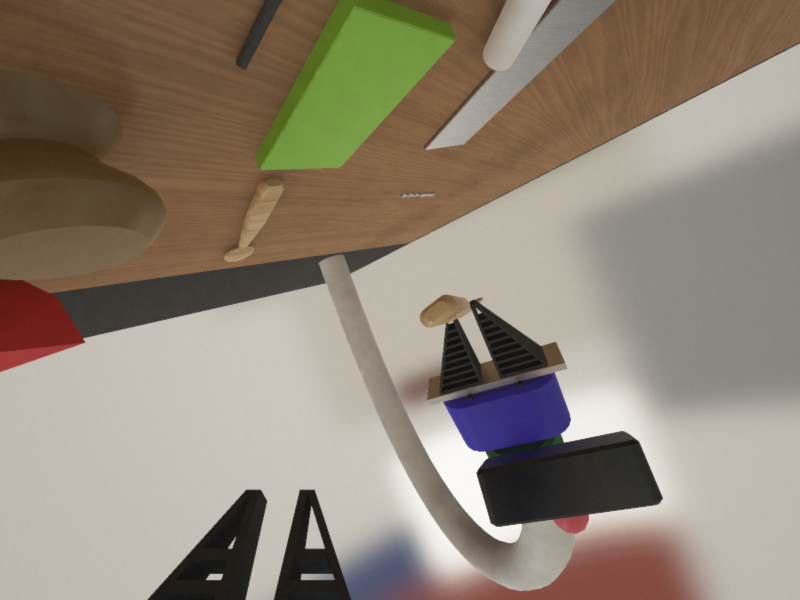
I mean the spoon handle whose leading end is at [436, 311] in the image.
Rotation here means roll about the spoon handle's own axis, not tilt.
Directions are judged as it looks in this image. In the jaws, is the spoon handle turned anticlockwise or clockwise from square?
Anticlockwise
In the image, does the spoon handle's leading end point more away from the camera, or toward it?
Toward
